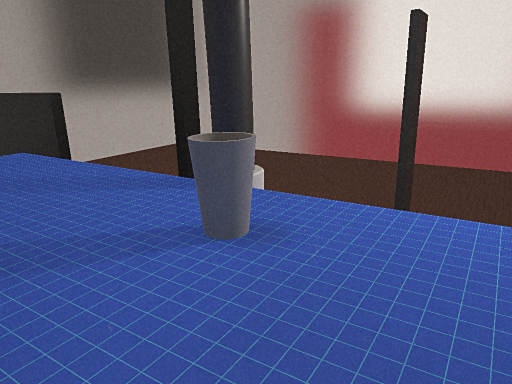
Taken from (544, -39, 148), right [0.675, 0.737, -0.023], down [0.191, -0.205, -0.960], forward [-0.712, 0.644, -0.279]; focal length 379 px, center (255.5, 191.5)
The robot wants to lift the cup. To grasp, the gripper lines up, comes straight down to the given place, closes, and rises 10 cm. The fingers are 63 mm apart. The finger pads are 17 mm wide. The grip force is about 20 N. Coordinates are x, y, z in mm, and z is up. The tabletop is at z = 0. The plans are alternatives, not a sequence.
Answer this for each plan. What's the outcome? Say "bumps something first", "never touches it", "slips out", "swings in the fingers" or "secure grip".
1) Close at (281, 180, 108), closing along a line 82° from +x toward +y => never touches it
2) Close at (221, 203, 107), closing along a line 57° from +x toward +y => never touches it
